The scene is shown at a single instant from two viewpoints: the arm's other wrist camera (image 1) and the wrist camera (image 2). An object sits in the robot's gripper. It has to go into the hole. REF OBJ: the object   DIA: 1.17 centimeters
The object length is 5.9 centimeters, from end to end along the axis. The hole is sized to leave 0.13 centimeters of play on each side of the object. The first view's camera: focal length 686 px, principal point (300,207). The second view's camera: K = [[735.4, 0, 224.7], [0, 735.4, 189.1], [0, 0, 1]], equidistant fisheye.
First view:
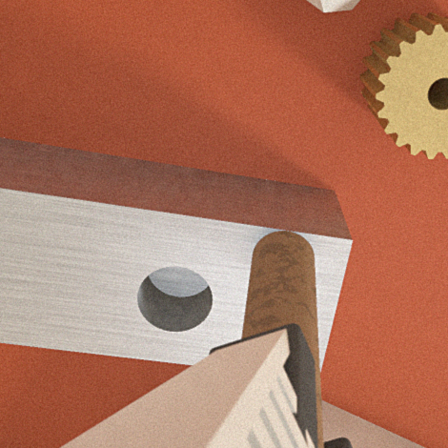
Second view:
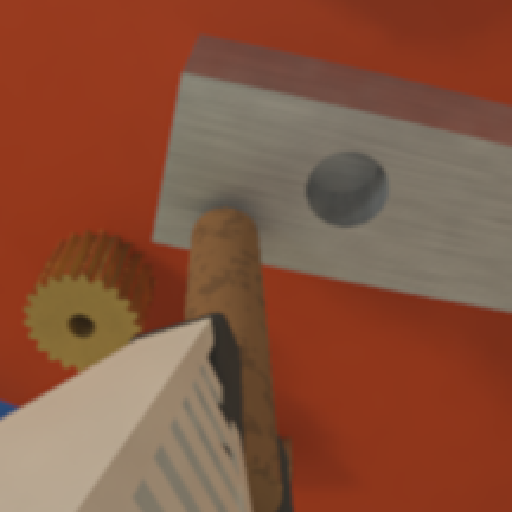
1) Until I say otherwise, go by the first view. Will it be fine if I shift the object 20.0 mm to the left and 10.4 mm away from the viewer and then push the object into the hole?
Not yet. Tilt the object's rear end 4.2° to the right and 2.1° toward the viewer, pivoting on its leading end. Then make that move, and push it straight in.
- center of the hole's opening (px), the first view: (175,299)
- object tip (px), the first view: (283,258)
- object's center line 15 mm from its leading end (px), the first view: (281,301)
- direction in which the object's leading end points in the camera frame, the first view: [0.00, -0.40, 0.92]
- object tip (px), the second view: (225,238)
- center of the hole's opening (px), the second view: (347,190)
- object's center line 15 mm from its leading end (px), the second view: (225,283)
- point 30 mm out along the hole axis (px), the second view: (364,286)
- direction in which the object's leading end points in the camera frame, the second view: [0.00, -0.40, 0.92]
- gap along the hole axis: 2.1 mm
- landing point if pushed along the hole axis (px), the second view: (225,232)
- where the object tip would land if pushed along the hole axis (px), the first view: (282,254)

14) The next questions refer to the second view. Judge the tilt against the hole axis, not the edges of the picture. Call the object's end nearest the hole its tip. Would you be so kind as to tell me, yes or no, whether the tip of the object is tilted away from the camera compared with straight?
Yes
